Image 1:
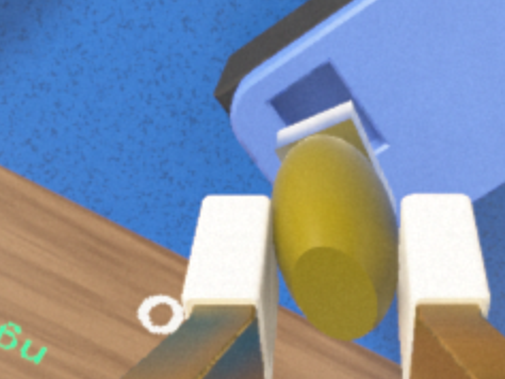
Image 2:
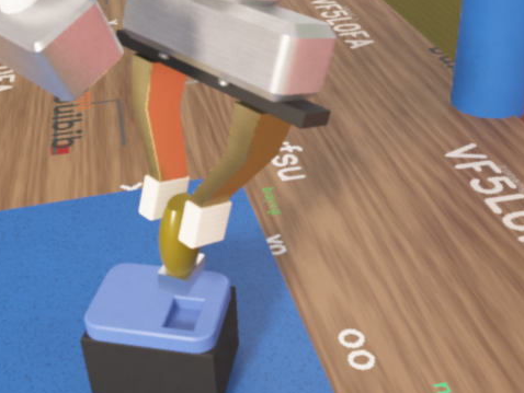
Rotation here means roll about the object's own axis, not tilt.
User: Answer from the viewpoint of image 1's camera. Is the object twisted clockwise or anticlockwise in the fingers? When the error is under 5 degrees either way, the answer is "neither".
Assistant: Anticlockwise
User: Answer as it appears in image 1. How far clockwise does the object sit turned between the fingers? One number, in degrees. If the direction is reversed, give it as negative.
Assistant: -23
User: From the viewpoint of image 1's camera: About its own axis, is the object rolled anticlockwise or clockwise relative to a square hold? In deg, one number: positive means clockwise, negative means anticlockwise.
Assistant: -23
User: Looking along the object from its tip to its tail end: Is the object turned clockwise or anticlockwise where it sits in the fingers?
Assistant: Clockwise
